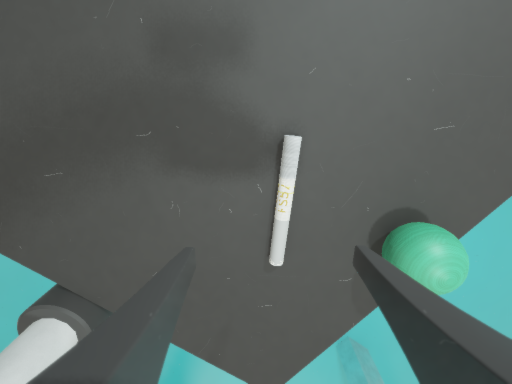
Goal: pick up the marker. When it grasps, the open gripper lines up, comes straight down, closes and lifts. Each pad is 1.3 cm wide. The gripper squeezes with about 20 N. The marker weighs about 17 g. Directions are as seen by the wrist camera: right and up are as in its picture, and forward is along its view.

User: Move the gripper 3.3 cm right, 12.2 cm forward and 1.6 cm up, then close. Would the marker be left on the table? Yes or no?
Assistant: No

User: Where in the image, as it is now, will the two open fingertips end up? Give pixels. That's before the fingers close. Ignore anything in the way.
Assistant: (257, 208) and (334, 207)

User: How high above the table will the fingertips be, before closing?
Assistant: 0.6 cm

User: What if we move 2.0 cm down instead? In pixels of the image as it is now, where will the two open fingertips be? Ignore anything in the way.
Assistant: (195, 294) and (353, 292)

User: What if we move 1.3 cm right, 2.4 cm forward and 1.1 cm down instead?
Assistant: (227, 262) and (358, 261)

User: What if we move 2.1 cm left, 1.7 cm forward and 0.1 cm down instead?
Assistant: (167, 250) and (305, 248)

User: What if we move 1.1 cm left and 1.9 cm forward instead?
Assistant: (185, 246) and (321, 245)

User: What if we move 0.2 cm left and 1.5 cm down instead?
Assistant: (192, 284) and (350, 283)

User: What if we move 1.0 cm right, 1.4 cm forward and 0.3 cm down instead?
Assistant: (219, 254) and (360, 253)

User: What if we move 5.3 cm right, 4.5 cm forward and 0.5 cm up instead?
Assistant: (285, 231) and (399, 229)

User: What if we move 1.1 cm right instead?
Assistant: (217, 256) and (375, 254)
